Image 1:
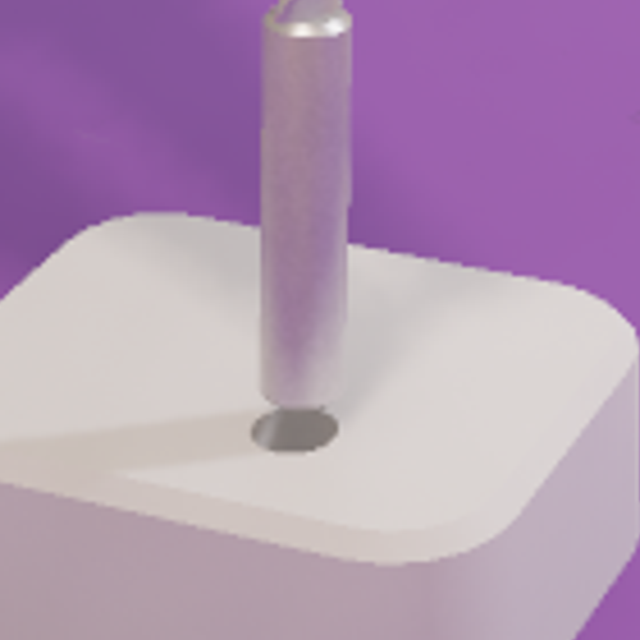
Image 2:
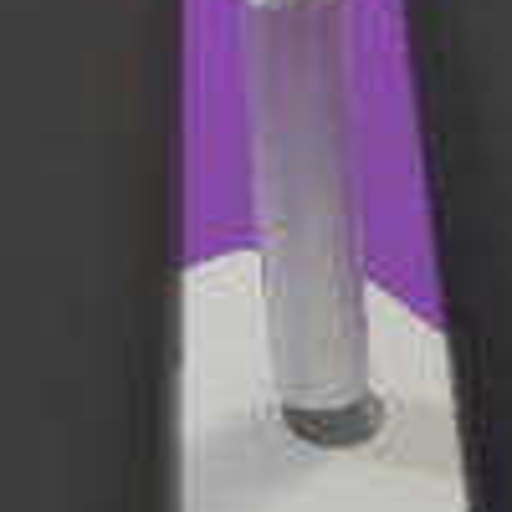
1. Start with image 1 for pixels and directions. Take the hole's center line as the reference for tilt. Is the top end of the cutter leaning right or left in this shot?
Right.

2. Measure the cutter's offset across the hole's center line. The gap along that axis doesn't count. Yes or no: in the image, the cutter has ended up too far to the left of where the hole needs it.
No

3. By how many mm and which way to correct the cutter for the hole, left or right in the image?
0.8 mm left

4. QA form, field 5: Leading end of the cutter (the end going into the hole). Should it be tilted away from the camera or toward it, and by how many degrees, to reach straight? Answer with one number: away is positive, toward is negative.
1.5°
